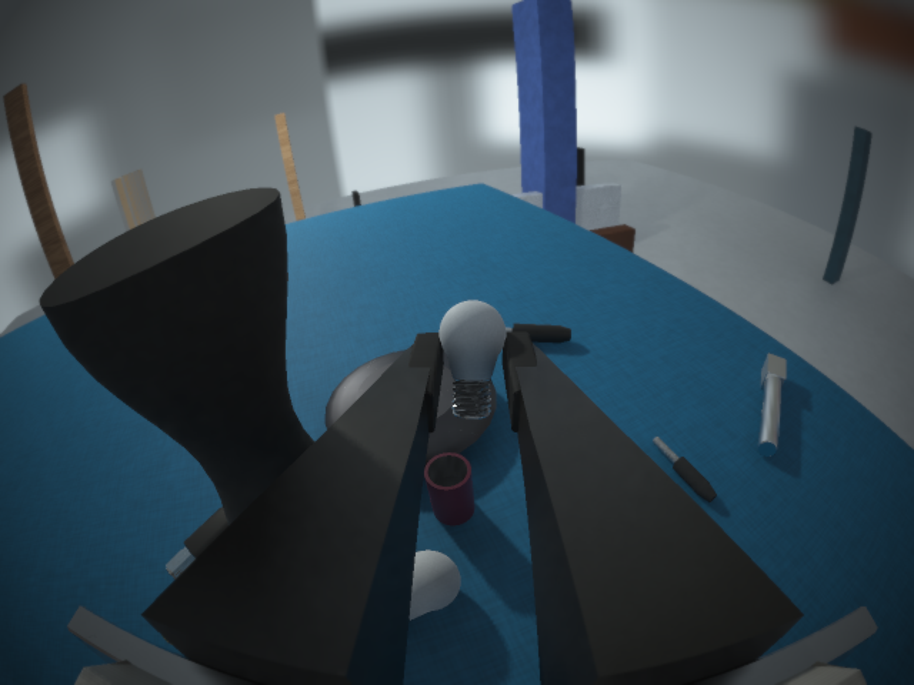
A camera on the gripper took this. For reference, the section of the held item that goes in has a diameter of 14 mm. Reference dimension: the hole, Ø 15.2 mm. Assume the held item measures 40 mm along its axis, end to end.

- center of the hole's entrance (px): [447, 470]
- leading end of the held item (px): [471, 413]
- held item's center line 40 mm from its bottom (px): [473, 301]
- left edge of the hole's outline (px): [427, 472]
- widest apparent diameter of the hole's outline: 40 px
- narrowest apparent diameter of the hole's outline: 31 px
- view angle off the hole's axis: 37°
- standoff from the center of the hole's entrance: 22.1 mm
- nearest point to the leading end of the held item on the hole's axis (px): [441, 432]
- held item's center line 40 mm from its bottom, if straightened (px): [463, 318]
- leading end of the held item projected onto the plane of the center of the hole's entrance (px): [474, 452]
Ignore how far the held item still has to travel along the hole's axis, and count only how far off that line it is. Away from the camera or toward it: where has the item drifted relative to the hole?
Away from it
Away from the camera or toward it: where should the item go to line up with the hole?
Toward it
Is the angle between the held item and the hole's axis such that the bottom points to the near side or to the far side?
near side
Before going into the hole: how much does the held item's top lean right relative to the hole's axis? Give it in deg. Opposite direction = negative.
7
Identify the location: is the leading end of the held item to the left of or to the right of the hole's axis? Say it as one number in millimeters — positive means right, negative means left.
11.2
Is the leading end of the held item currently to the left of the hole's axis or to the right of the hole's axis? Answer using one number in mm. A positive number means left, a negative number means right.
-11.2
